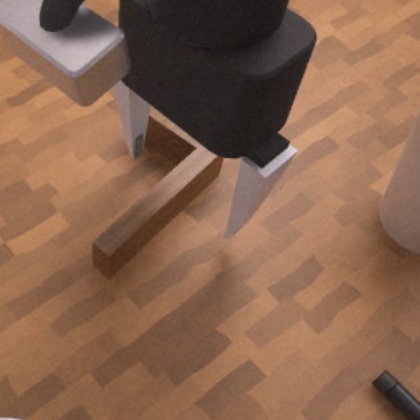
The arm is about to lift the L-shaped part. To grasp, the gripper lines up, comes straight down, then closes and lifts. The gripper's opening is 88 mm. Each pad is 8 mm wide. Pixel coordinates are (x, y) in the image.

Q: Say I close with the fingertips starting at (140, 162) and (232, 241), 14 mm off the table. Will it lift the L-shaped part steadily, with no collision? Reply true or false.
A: true
